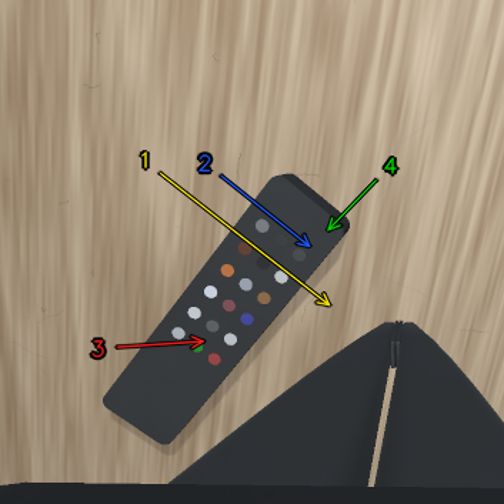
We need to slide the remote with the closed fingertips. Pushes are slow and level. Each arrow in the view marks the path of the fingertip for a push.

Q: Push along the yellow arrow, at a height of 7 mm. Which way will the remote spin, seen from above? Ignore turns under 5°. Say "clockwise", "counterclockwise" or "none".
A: clockwise
